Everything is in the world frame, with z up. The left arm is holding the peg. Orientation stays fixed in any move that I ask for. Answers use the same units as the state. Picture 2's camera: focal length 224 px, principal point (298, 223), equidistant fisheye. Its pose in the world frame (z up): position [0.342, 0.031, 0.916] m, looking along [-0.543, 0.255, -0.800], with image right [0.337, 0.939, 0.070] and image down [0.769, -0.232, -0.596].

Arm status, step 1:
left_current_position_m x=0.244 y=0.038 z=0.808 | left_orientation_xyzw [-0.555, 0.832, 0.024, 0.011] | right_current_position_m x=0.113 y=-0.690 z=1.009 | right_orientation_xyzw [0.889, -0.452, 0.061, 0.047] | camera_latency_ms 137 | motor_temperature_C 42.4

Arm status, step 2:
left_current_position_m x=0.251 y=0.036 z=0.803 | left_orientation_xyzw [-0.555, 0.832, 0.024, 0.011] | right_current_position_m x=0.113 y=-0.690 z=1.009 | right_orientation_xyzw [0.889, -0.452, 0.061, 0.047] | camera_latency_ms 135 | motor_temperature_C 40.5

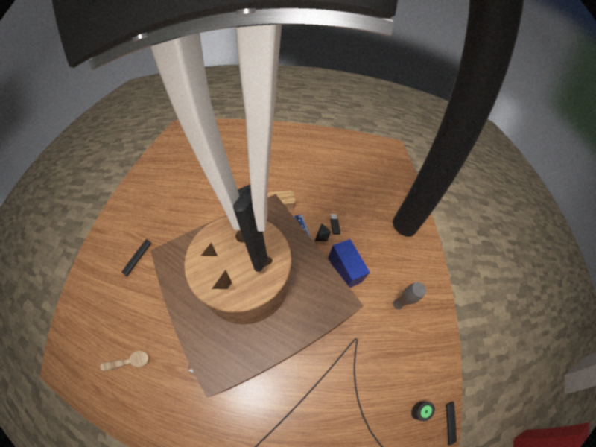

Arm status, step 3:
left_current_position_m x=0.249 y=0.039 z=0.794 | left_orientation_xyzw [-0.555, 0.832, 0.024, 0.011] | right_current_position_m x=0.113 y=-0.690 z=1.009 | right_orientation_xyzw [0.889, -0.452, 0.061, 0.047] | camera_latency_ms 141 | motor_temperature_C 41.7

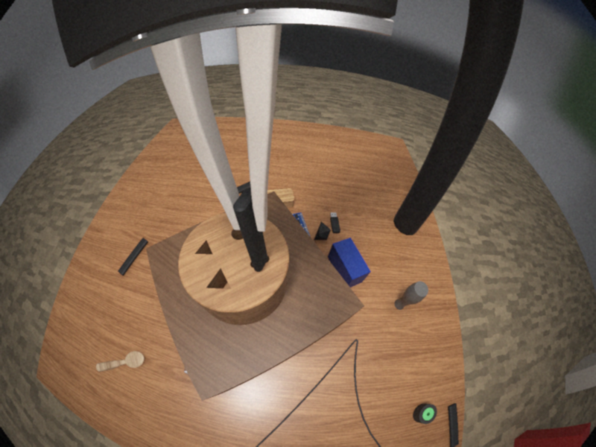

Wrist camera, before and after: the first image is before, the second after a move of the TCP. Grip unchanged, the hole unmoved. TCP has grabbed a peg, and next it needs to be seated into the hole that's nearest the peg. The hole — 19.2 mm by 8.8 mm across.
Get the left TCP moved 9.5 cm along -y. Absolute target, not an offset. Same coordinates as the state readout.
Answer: x=0.249 y=-0.056 z=0.794
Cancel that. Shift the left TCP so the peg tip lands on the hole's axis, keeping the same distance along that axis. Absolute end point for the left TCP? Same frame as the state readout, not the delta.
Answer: x=0.245 y=0.039 z=0.794
